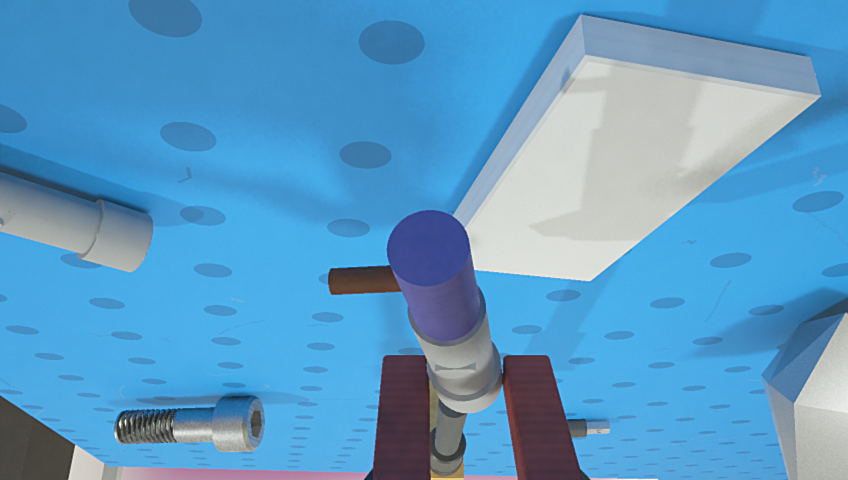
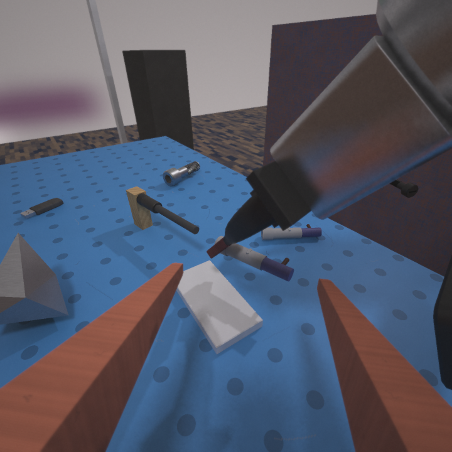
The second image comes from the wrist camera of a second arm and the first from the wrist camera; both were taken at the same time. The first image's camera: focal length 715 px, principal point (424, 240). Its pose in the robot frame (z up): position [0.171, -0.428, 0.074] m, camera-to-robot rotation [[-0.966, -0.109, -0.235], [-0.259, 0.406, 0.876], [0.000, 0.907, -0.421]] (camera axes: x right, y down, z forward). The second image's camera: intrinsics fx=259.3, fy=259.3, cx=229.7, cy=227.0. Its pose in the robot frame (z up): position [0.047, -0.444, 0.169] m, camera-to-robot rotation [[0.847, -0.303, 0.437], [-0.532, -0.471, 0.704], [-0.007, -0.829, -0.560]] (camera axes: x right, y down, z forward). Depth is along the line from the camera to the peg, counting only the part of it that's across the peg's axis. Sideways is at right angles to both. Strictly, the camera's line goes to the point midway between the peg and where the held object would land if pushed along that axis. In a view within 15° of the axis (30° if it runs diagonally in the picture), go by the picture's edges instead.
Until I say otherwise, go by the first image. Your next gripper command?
Swing the grasped piece's back end 7° right, pivoting on its leading end. Shift the grasped piece 2 mm left and 2 mm up in the image. Then push it straight on.

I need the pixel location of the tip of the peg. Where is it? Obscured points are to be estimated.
(454, 402)

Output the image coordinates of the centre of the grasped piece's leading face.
(468, 378)

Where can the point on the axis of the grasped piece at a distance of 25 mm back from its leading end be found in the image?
(456, 342)

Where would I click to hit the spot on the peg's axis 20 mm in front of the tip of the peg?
(457, 381)

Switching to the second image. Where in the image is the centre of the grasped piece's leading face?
(218, 243)

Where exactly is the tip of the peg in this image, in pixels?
(196, 230)

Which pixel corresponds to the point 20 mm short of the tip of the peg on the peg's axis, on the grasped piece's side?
(211, 239)

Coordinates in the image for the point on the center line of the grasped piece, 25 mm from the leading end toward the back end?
(244, 254)

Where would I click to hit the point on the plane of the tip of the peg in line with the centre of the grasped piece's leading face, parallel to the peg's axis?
(194, 229)

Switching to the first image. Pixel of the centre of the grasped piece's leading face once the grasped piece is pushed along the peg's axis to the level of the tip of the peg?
(460, 410)

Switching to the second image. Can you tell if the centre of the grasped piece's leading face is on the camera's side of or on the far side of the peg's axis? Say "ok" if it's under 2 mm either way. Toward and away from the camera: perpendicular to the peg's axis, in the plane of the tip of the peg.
camera's side
